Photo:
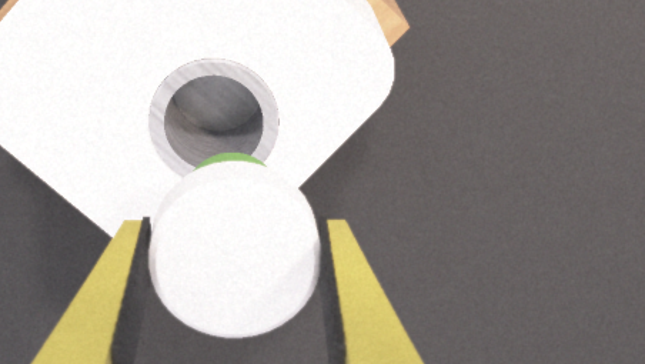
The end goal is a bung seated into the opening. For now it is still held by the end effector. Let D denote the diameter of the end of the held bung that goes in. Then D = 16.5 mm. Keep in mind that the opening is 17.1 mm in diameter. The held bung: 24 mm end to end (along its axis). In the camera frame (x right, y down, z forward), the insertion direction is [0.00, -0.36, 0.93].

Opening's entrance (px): [213, 123]
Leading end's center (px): [232, 198]
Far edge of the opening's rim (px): [210, 170]
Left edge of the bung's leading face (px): [183, 195]
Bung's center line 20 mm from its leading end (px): [234, 250]
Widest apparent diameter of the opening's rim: 100 px
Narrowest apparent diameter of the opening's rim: 95 px
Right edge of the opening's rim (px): [263, 127]
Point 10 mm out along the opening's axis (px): [211, 141]
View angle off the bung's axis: 21 degrees
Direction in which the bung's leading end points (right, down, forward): [-0.04, -0.36, 0.93]

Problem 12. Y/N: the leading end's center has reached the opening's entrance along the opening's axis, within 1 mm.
No
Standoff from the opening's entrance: 26.2 mm
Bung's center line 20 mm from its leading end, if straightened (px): [229, 250]
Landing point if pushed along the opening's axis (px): [234, 145]

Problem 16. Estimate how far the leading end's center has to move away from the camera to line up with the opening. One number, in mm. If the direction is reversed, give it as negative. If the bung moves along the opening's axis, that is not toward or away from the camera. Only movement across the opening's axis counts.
-3.5

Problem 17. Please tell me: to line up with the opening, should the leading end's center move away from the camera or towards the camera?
Towards

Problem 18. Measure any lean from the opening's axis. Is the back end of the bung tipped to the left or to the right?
right
